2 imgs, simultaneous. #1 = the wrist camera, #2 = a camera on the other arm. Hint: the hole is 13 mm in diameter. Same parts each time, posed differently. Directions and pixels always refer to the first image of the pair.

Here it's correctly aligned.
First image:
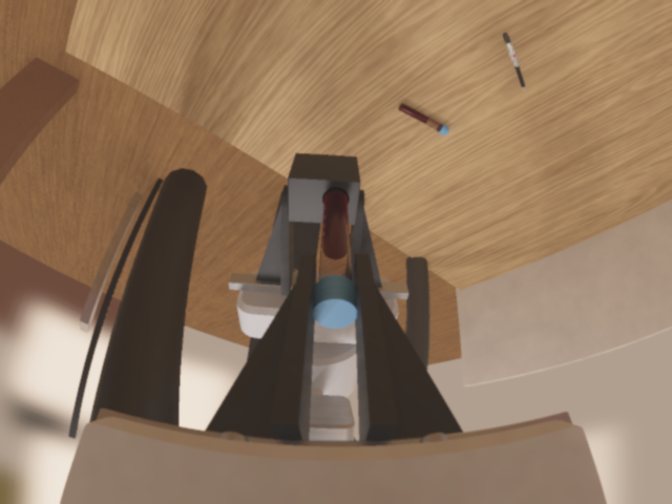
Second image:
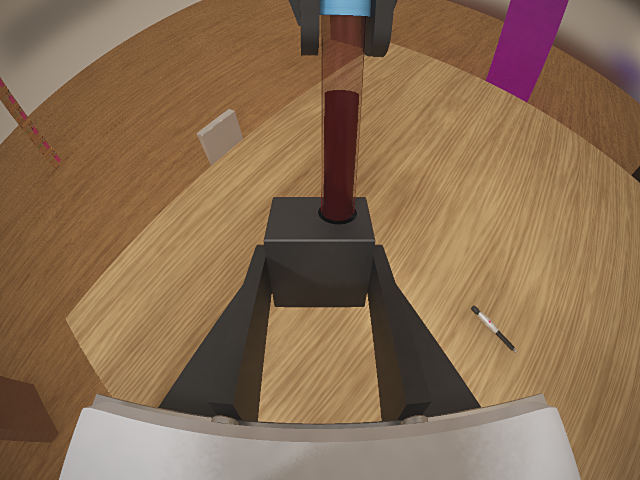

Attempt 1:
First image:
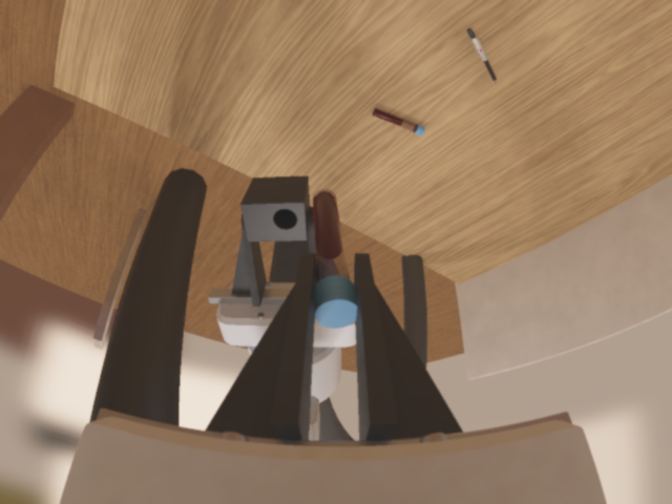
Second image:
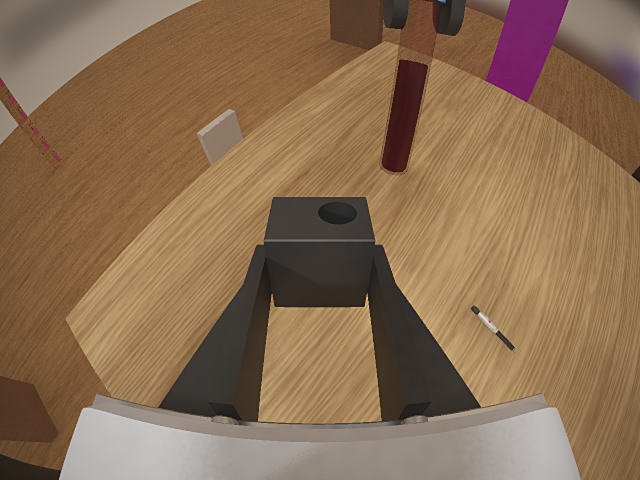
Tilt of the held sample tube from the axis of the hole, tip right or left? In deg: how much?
4 deg left
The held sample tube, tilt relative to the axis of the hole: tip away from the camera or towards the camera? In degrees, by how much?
0 deg
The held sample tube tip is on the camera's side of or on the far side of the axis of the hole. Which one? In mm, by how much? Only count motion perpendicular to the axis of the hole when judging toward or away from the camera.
19.9 mm to the camera's side
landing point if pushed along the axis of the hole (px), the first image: (324, 190)
